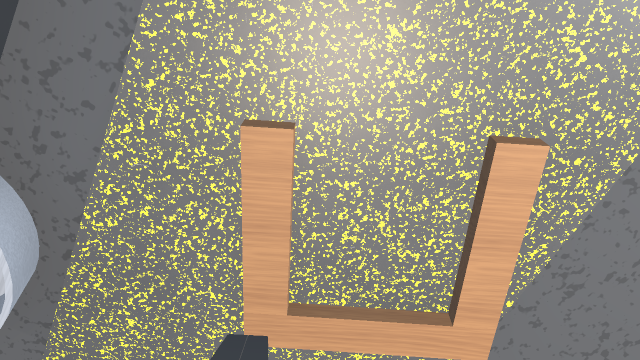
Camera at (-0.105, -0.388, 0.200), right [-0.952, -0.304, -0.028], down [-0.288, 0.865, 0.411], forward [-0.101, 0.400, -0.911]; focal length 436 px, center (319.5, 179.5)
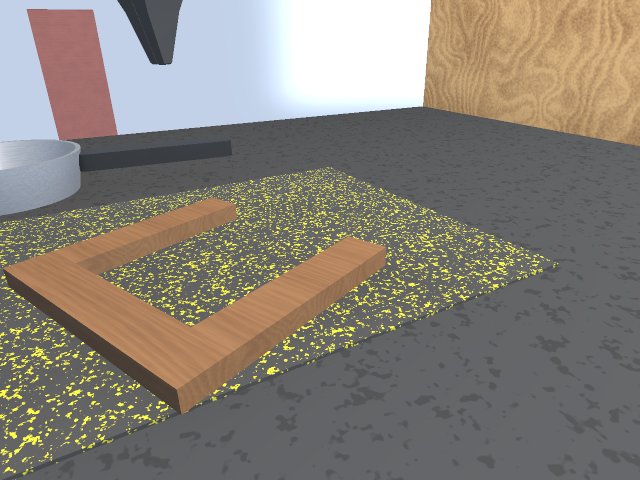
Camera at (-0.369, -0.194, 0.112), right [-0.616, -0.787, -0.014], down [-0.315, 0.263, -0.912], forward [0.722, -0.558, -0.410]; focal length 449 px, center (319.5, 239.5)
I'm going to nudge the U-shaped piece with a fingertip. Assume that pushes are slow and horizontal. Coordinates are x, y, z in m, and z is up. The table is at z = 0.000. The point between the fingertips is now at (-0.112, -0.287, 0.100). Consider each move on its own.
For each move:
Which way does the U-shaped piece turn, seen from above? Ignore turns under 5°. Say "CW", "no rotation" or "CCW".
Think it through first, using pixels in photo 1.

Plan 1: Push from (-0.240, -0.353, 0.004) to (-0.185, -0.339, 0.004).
Center of mass: (374, 273)
Path: (581, 156) to (460, 148)
Looking along the push, its line passes 0.074 m right of the center of mass.
Pushing on the right turns it counterclockwise.
Answer: CCW

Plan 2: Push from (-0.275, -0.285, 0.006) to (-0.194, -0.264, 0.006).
Center of mass: (374, 273)
Path: (572, 288) to (416, 278)
The line of the push goes through the center of mass.
That leaves almost no lever to turn it.
Answer: no rotation
